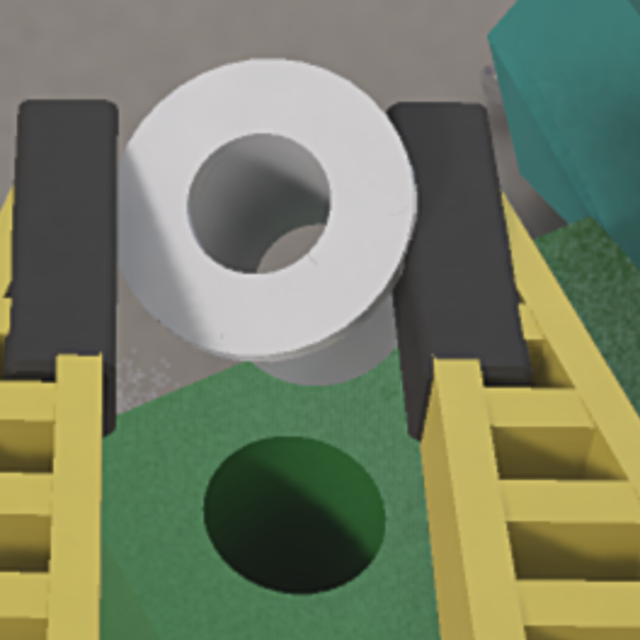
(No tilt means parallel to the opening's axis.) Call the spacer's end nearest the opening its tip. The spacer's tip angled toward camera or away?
away
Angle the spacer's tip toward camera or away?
toward
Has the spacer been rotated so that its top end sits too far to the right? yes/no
no
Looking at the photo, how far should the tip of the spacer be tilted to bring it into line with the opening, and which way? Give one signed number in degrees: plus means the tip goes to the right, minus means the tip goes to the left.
-12°
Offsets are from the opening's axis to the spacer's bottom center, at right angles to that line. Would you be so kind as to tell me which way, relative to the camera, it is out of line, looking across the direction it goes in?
Away from the camera
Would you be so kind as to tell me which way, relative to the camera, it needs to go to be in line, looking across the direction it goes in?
Toward the camera
